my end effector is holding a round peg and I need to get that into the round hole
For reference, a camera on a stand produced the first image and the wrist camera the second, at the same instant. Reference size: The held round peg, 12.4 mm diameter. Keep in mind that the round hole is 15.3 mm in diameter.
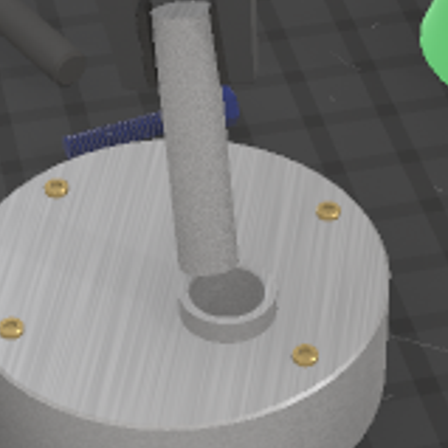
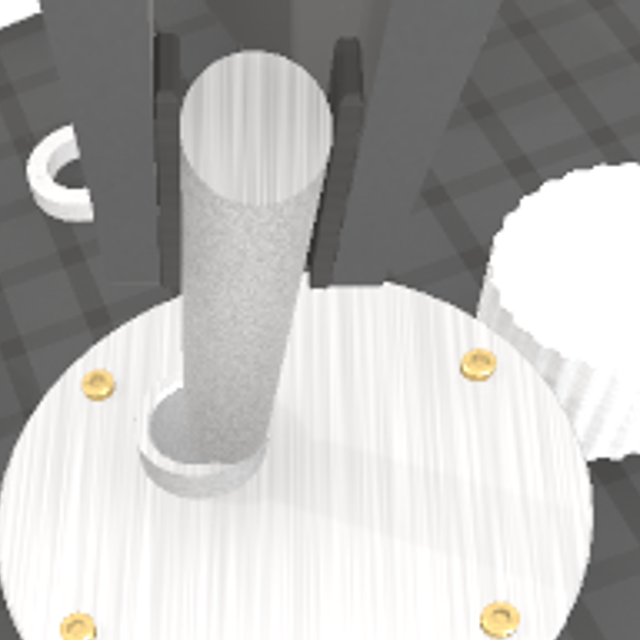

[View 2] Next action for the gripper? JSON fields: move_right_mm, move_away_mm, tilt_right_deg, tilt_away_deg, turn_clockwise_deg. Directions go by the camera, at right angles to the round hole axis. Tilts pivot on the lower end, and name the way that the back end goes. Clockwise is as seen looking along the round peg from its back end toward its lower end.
{"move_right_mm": -3.9, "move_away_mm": 4.2, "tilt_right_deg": -5, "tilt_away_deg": 19, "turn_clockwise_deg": 0}
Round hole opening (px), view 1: [227, 290]
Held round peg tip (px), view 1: [208, 263]
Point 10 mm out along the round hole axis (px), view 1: [227, 253]
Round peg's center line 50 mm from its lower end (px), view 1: [184, 31]
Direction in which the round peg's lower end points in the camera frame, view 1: [0.08, 0.95, 0.31]
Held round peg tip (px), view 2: [226, 421]
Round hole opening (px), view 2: [199, 420]
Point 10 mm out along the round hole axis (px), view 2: [191, 368]
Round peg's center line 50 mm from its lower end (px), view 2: [252, 167]
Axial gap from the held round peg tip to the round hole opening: 4 mm
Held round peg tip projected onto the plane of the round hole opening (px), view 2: [228, 438]
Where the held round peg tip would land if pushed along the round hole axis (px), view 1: [208, 276]
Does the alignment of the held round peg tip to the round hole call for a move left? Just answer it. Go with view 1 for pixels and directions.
No
